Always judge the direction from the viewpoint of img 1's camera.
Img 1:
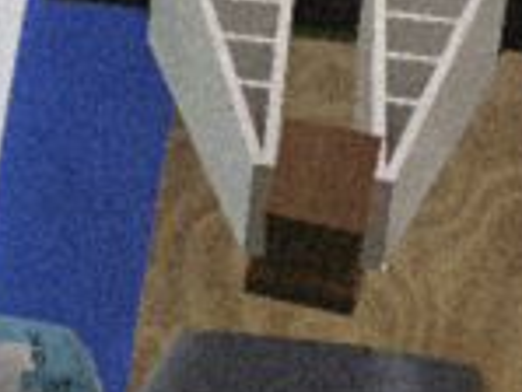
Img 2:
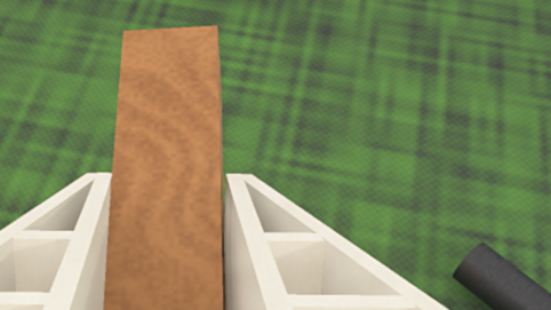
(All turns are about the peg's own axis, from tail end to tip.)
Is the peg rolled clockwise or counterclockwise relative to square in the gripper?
clockwise

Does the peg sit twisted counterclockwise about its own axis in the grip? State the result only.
no
